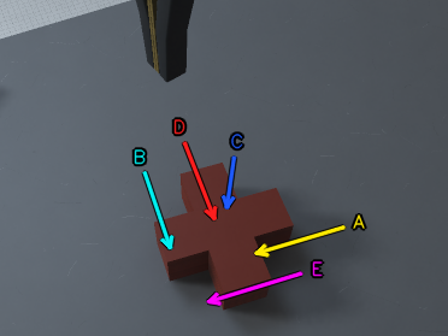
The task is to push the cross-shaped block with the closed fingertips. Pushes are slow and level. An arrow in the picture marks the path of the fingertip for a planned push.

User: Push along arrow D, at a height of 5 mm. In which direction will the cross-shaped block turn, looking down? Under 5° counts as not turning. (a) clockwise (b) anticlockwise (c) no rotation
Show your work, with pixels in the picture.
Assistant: The push goes from (184, 143) to (214, 218).
In the picture, it goes mostly down.
The center of mass is at (222, 234). Projected to the push's height, it's at (222, 241).
The push's line passes through the center of mass.
Pushing down, through the center of mass, slides it with almost no turn.
Answer: c
